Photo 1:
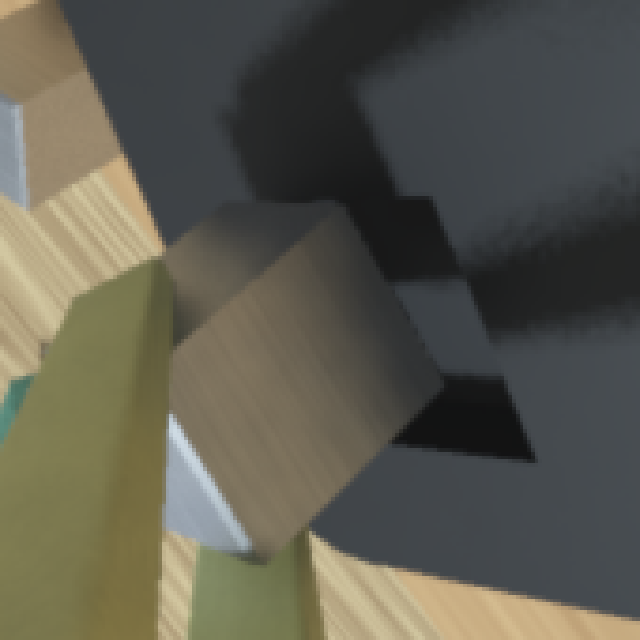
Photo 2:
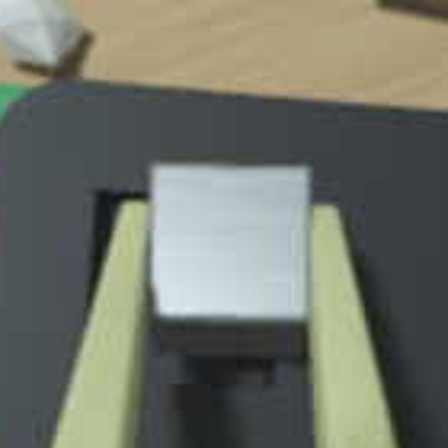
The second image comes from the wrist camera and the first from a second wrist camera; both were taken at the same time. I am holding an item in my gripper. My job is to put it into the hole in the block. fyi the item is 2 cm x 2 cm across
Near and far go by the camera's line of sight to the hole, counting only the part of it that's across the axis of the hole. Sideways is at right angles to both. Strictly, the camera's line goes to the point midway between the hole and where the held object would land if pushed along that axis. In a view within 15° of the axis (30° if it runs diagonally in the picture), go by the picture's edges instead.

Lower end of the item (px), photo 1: (336, 284)
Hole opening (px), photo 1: (380, 327)
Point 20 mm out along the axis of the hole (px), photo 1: (238, 443)
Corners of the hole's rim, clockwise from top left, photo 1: (238, 204), (431, 195), (538, 463), (336, 438)
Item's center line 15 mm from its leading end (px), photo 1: (224, 385)
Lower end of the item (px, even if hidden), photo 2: (228, 287)
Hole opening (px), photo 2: (183, 289)
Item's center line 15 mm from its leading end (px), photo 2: (228, 260)
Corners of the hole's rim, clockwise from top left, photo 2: (95, 188), (282, 203), (273, 389), (81, 377)
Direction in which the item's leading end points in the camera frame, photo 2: [-0.01, 0.45, 0.89]
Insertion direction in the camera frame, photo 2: [-0.14, 0.32, 0.94]
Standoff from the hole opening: 0.26 cm
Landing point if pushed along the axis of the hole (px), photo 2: (226, 289)
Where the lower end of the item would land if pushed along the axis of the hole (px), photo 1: (353, 271)
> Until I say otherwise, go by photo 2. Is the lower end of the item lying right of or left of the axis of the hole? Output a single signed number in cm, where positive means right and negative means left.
0.61
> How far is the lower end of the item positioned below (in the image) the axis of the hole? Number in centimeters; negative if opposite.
-0.02
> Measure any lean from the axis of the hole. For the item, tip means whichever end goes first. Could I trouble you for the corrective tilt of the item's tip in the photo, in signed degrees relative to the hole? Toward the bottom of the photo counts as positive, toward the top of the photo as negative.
-8°
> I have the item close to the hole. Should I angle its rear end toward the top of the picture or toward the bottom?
Bottom
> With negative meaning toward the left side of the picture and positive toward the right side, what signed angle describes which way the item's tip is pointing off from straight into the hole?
+7°
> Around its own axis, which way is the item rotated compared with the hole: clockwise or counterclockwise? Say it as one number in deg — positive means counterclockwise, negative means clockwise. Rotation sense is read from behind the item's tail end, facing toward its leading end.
1
